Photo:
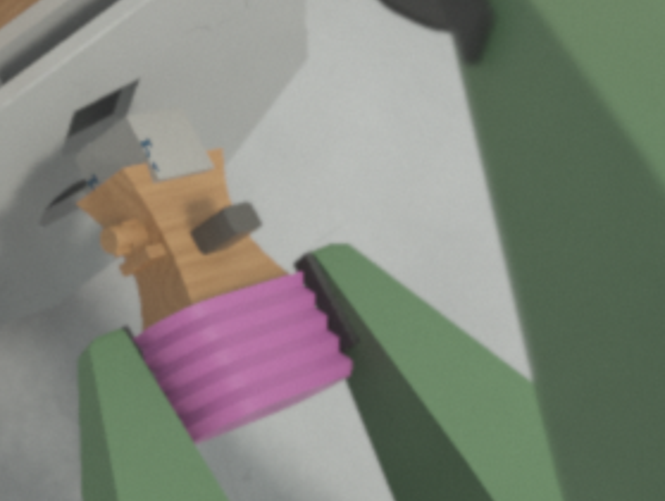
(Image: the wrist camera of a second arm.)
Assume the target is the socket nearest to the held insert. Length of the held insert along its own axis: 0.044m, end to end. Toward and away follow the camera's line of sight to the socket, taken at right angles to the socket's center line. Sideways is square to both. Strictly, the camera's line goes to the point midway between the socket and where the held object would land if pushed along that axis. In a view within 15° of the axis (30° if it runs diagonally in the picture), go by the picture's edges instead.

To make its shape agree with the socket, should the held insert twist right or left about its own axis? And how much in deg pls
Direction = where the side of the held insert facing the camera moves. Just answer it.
left, 22.5 degrees
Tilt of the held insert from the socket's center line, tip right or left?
right
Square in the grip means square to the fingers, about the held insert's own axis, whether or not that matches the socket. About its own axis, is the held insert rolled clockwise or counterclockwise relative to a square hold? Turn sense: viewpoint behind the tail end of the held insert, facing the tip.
clockwise
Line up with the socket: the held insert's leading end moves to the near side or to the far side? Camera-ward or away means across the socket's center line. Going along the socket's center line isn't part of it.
far side
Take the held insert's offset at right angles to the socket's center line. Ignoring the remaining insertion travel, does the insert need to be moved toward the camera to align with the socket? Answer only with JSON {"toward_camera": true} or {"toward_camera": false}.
{"toward_camera": false}
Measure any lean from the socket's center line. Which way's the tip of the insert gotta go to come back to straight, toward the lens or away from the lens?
Away
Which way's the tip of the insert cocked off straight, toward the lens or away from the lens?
Toward
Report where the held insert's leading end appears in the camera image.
[127, 130]
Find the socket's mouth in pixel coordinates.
[99, 119]
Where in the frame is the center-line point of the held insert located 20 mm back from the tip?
[189, 250]
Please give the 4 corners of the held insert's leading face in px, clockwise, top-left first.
[76, 154], [125, 115], [178, 106], [128, 144]
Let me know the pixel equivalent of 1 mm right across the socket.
6.3
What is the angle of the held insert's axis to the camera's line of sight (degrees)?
76.5 degrees
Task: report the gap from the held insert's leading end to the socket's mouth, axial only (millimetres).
6 mm
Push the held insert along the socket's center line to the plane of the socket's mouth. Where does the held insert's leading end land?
[104, 103]
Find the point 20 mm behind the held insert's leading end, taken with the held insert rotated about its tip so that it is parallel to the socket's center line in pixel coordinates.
[212, 231]
